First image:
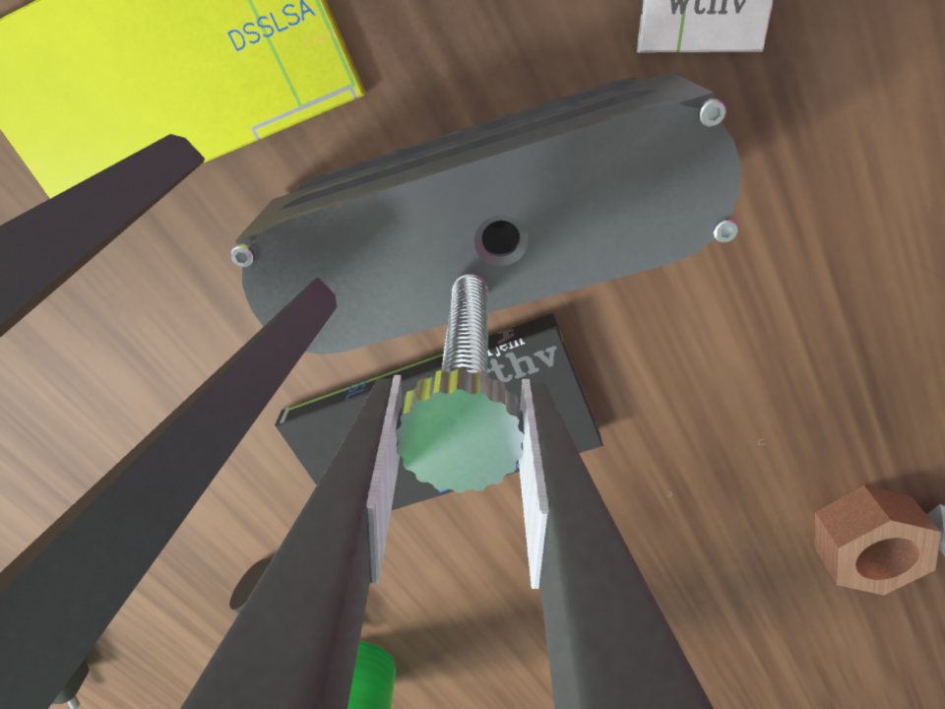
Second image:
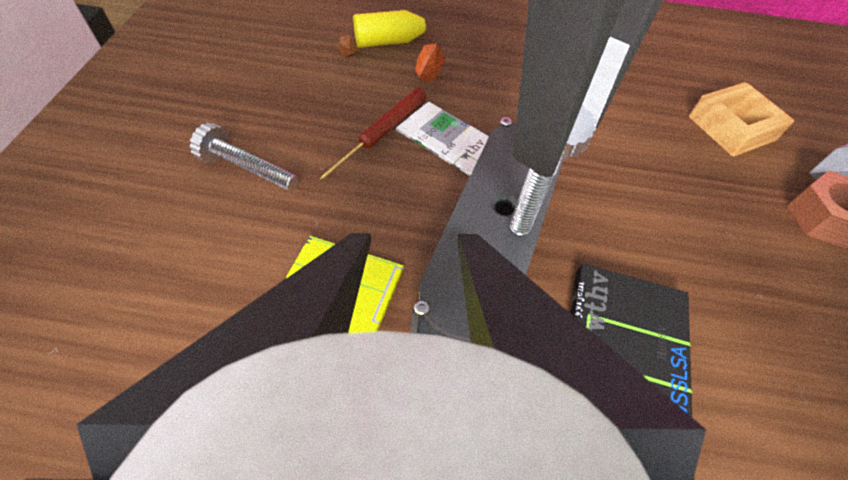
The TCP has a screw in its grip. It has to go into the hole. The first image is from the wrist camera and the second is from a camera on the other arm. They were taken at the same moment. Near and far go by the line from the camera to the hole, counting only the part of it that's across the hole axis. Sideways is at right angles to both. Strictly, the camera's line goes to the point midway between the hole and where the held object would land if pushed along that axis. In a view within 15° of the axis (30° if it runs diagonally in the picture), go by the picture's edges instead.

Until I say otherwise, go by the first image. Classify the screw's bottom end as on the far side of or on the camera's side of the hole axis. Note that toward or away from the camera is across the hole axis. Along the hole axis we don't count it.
far side

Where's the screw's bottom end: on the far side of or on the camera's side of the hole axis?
far side
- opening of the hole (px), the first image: [501, 241]
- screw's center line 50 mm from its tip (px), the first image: [462, 394]
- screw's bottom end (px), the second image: [520, 226]
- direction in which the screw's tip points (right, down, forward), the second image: [-0.04, 0.54, 0.84]
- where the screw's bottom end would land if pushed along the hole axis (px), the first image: [470, 286]

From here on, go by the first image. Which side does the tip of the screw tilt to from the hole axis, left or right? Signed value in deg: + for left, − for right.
-1.4
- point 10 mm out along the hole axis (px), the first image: [502, 255]
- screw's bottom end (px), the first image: [470, 289]
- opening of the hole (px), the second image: [505, 205]
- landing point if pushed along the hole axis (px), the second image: [518, 230]

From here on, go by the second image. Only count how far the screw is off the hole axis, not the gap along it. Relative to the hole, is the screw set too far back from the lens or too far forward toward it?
Too far forward toward the lens, 12 mm.
